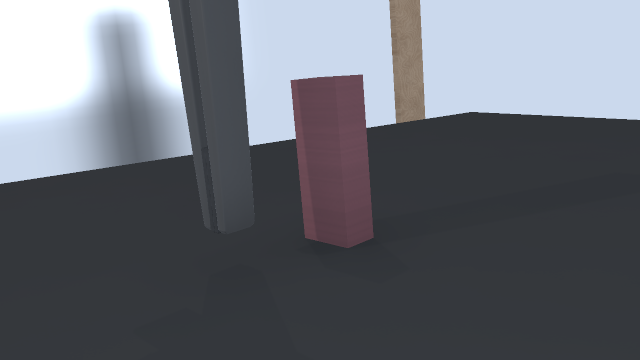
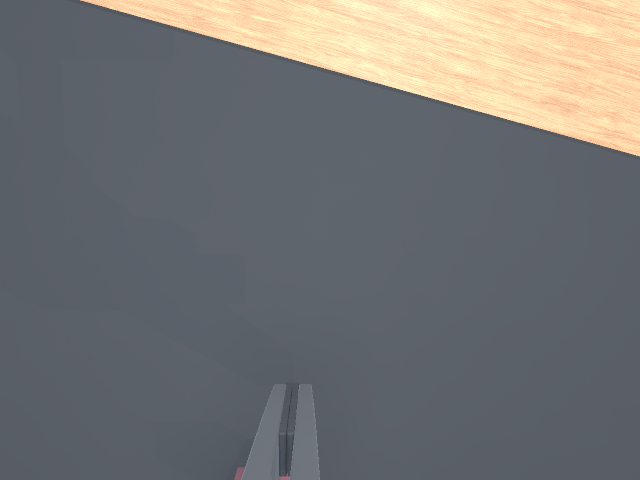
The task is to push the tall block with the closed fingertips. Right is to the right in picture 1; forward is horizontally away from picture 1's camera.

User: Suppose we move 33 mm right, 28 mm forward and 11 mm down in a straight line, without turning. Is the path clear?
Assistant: No
